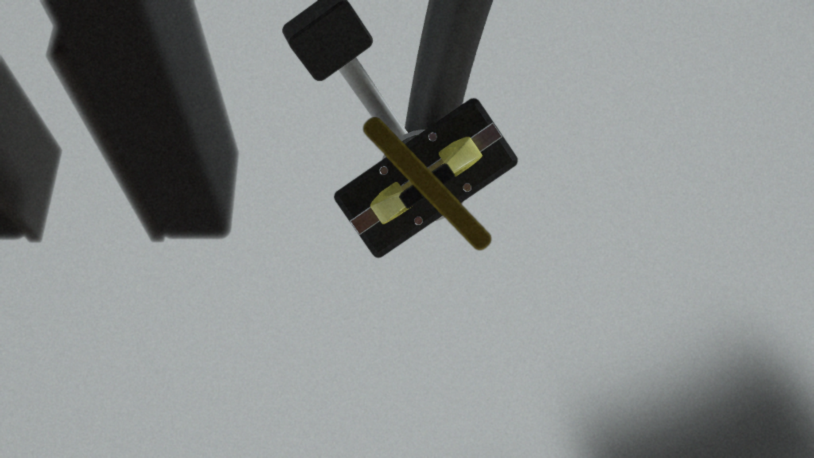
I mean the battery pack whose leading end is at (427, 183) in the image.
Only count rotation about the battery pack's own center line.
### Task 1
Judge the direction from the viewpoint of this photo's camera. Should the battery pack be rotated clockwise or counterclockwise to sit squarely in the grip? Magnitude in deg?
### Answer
9° clockwise

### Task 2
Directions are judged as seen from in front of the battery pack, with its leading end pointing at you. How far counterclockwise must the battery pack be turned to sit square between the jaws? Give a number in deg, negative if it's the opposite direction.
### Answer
-9

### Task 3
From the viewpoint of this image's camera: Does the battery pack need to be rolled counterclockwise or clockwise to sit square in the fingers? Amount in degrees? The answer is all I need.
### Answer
9° clockwise

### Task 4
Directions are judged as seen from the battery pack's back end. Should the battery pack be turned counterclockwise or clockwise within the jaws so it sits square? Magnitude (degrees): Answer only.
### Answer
9° counterclockwise
